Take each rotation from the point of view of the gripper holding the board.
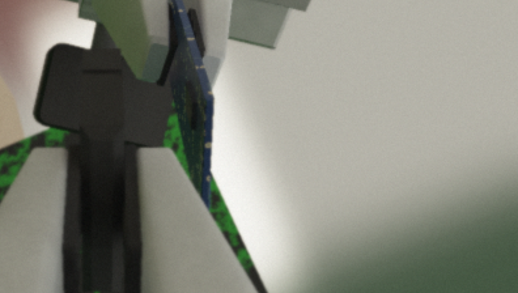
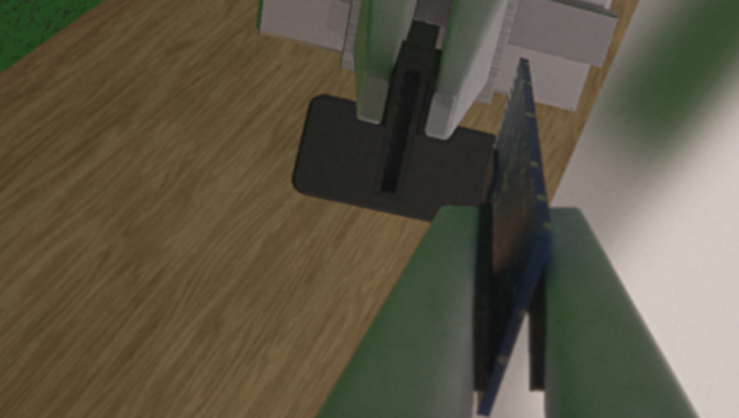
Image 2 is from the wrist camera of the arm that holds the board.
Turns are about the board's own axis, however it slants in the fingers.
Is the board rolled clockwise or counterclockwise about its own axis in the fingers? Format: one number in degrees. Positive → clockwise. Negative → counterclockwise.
15.5

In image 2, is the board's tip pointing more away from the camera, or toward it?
Away
